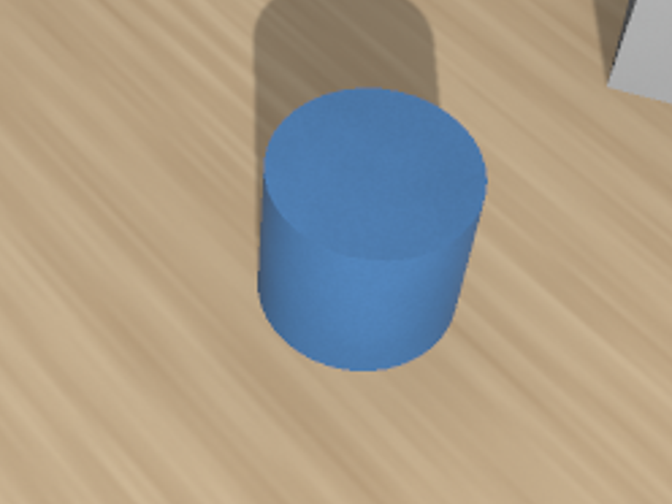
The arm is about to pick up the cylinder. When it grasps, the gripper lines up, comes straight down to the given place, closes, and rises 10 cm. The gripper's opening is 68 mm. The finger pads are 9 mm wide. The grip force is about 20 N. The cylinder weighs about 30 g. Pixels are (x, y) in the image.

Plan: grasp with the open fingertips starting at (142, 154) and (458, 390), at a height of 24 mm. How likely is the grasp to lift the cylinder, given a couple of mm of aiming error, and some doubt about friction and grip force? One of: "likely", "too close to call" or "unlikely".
unlikely
